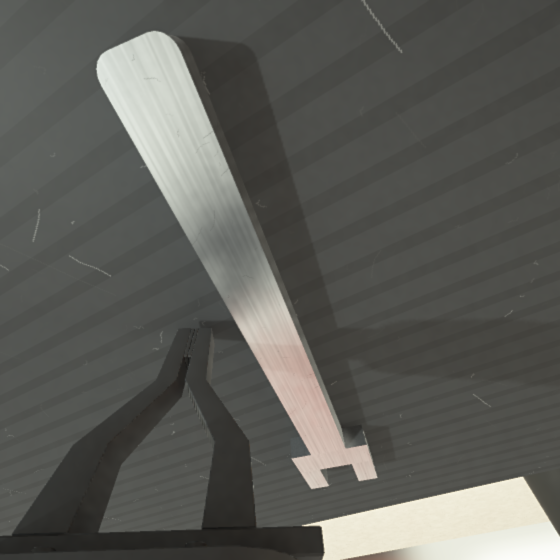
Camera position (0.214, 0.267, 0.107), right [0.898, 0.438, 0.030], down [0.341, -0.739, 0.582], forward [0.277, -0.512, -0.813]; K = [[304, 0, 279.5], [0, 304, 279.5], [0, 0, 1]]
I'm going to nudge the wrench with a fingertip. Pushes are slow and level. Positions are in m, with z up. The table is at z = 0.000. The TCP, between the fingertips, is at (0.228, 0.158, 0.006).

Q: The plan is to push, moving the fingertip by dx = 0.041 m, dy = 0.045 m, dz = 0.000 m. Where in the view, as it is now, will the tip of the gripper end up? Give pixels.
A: (320, 297)

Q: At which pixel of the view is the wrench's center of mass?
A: (296, 378)

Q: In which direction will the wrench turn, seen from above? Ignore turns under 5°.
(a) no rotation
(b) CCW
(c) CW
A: c

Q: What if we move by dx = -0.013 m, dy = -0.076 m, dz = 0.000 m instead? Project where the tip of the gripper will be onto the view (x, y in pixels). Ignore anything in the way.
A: (136, 413)

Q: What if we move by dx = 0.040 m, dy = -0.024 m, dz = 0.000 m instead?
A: (255, 386)
